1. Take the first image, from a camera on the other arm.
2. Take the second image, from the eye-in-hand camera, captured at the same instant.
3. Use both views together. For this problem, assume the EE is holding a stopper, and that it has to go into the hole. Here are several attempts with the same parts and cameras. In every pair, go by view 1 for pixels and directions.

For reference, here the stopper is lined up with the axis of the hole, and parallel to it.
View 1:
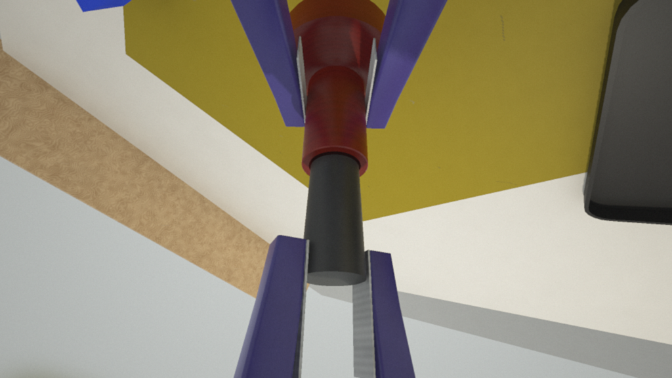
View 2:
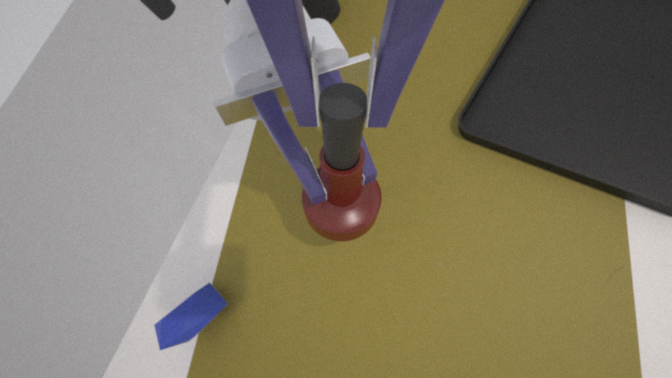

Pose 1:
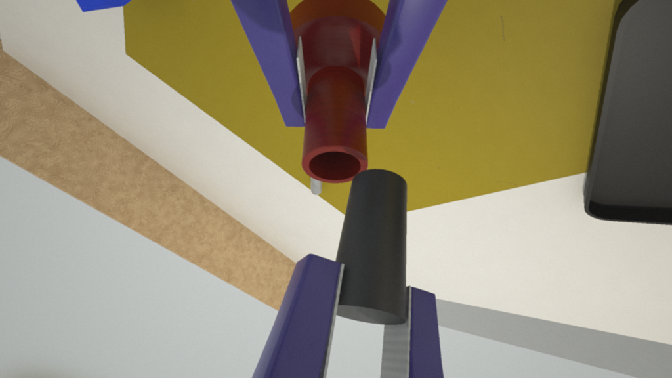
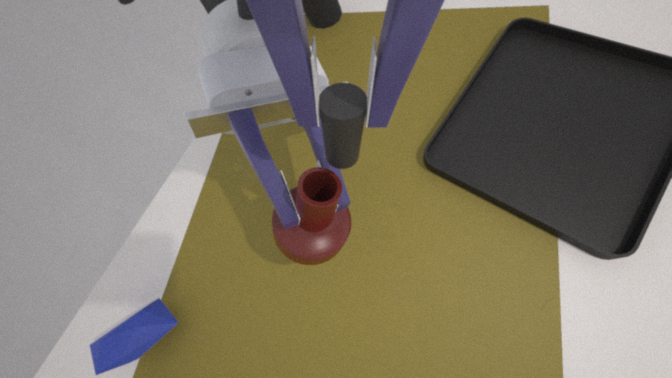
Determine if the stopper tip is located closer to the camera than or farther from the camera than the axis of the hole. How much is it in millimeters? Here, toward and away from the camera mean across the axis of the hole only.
Closer, 7.1 mm
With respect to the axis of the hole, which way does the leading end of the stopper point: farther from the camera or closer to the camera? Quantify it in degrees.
Farther, 4 degrees
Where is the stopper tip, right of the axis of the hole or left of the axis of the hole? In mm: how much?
Right, 15.7 mm
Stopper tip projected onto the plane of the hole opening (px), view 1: (376, 154)

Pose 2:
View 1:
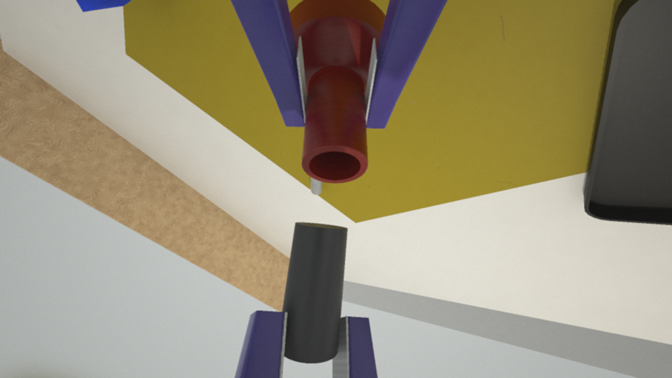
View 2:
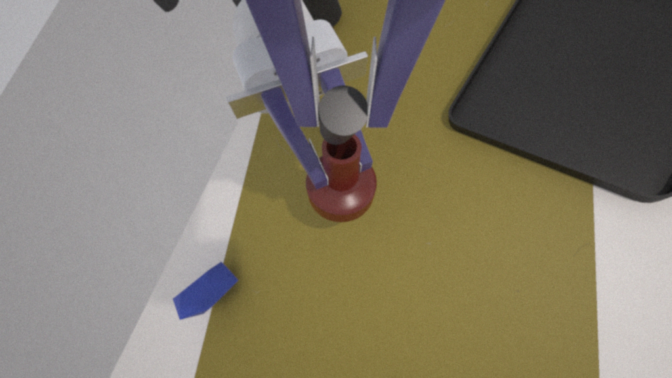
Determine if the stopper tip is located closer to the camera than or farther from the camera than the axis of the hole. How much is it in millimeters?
Farther, 1.8 mm
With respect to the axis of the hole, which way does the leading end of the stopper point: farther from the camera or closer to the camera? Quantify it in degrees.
Closer, 26 degrees
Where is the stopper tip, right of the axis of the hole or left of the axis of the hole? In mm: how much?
Left, 4.2 mm
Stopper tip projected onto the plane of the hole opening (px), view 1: (323, 169)
